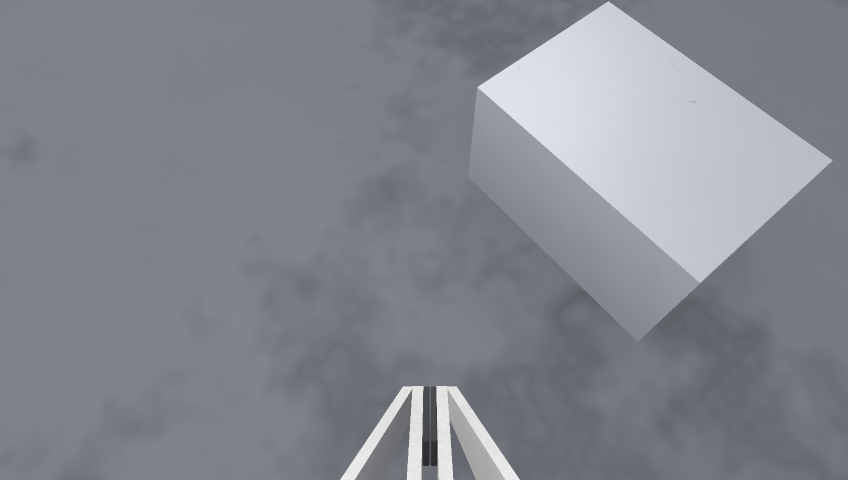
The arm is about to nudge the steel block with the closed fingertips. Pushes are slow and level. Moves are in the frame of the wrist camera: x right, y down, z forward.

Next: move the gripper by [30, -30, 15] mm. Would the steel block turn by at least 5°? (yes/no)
no
